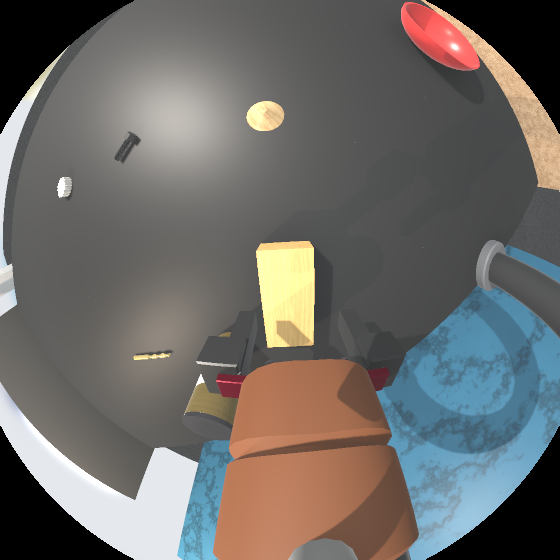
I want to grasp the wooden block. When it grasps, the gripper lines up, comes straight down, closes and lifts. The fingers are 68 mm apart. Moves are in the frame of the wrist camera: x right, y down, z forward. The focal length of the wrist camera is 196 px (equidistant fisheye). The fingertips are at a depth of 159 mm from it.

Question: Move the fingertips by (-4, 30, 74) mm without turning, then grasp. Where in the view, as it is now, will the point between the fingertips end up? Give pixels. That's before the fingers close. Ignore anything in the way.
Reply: (288, 330)

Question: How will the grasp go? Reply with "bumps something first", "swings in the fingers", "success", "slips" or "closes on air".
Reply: success
